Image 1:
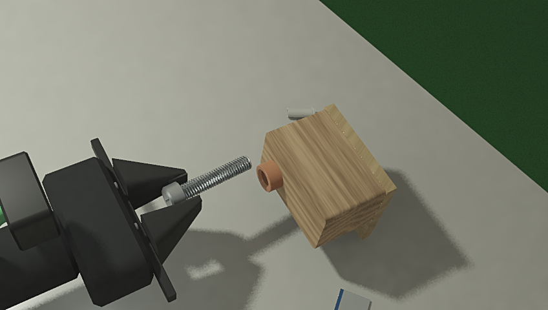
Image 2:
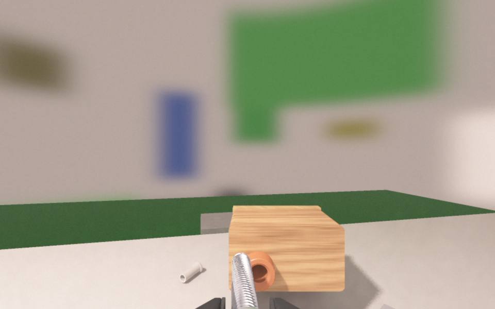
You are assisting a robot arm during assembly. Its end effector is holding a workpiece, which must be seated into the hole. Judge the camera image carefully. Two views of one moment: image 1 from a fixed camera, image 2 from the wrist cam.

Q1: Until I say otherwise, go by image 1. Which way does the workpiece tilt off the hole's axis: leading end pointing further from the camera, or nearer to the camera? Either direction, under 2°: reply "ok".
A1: Further

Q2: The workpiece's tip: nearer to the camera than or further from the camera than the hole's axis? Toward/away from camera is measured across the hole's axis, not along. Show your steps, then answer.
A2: Image 1: leading end at [247, 161], hole at [263, 178]
Image 2: leading end at [240, 261], hole at [258, 275]
Let g be the gap along the axis, d the offset away from image 1's camera, and s the offset downward in image 1
s ≈ -16.4 mm
In image 1 it looks 5.5 mm out along the axis: 0.94 g + 0.34 d + 0.01 s = 5.5
In image 2 it looks -8.3 mm out along the axis: 0.49 g + 0.74 d + 0.46 s = -8.3
Solving: g = 8.4 mm, d = -6.6 mm
Answer: Nearer

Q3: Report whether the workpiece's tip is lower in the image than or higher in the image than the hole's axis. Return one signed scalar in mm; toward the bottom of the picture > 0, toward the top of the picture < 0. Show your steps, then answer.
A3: Leading end at [247, 161], hole at [263, 178]
Gap along the axis ≈ 8.2 mm
Pushed straight in, it lands at [257, 157]
Its miss has a component of 21.8 px toward the top of the picture
Scale that way ≈ 1.33 px/mm
Offset = 21.8 / 1.33 = 16.4 mm
Answer: -16.4

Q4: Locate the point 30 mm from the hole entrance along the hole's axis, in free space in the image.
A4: [228, 194]

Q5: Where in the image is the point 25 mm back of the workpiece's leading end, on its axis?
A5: [218, 175]

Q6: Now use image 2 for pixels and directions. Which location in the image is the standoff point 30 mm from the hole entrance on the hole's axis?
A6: [261, 306]

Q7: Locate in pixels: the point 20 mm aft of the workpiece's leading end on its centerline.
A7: [242, 278]

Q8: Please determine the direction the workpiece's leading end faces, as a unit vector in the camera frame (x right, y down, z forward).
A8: [-0.07, 0.03, 1.00]

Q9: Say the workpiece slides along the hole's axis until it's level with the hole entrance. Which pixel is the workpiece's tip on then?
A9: [241, 255]
